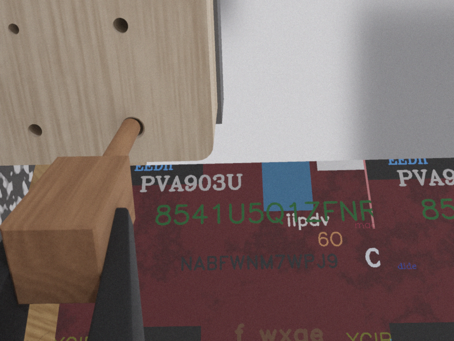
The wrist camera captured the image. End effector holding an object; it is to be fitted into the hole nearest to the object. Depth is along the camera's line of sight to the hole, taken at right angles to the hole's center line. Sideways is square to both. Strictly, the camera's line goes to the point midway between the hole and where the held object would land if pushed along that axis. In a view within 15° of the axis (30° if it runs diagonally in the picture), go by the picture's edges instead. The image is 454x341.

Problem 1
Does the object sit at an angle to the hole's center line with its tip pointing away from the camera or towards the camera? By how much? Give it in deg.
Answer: Away, 2 degrees
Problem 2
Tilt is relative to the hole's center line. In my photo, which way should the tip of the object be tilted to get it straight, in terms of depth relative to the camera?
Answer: Toward the camera
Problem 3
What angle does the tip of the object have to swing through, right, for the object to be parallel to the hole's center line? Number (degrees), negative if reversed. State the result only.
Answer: 0
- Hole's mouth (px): (132, 128)
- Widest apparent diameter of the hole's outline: 21 px
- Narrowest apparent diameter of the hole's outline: 19 px
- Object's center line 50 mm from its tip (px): (86, 209)
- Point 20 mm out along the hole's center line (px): (117, 155)
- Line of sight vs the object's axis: 21 degrees
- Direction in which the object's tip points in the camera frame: [-0.01, -0.40, 0.92]
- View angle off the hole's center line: 23 degrees
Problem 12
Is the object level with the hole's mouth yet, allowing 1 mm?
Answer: Yes
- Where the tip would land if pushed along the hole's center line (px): (131, 127)
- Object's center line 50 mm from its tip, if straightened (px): (80, 214)
